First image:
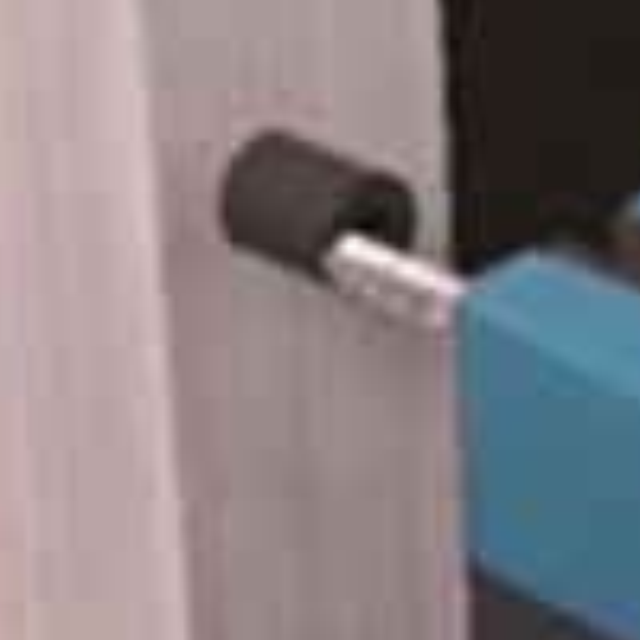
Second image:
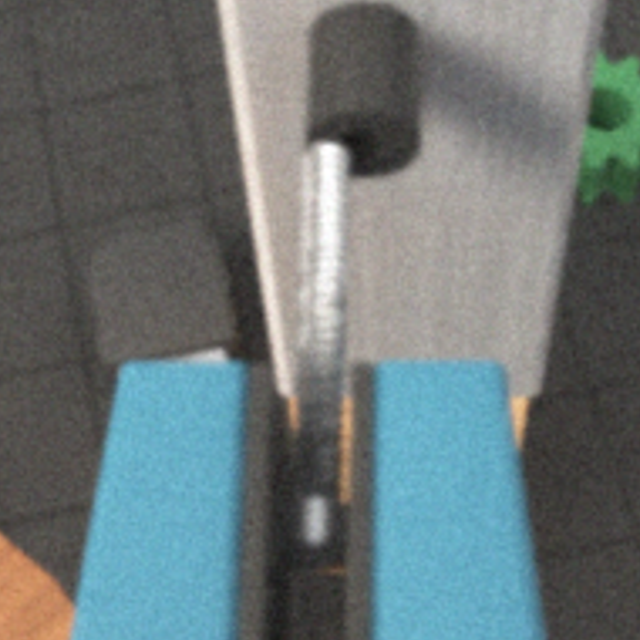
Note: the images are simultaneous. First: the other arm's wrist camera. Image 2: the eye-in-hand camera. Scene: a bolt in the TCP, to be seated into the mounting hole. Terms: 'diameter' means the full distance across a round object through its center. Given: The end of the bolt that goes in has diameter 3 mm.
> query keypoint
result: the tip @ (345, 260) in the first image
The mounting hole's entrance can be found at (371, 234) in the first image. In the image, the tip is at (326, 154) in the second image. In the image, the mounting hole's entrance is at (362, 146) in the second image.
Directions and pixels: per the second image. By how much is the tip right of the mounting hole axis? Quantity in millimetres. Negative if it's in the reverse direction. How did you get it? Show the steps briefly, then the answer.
Tip at (326, 154), mounting hole at (362, 146)
Gap along the axis ≈ 0.2 mm
Pushed straight in, it lands at (326, 152)
Its miss has a component of 35.9 px left
Scale that way ≈ 15.72 px/mm
Offset = 35.9 / 15.72 = 2.3 mm
=> -2.3
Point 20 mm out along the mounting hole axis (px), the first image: (627, 338)
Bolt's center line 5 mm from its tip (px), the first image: (407, 285)
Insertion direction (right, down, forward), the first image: [-0.73, -0.30, 0.61]
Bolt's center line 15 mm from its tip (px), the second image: (320, 362)
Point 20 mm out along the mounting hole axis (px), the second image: (358, 432)
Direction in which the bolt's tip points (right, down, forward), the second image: [0.00, -0.92, 0.40]
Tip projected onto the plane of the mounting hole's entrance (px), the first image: (343, 259)
